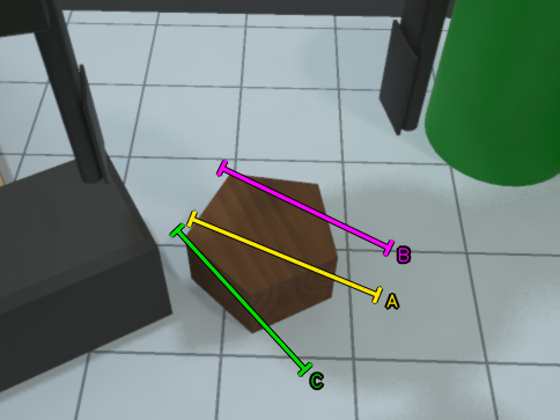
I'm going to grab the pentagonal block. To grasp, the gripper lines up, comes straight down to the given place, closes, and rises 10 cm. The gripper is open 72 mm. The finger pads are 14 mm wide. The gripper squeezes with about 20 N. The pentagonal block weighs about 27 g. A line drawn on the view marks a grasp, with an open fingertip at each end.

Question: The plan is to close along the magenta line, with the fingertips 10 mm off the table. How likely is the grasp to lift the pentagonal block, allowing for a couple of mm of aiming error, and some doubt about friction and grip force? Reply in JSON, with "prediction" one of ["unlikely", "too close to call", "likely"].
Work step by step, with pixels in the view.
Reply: Open fingertips: (222, 168) and (388, 247)
Way in: clear.
The fingers overlap it by 16 mm from their tips.
They meet a corner or a slope.
That's too steep for friction to hold.
Answer: {"prediction": "unlikely"}
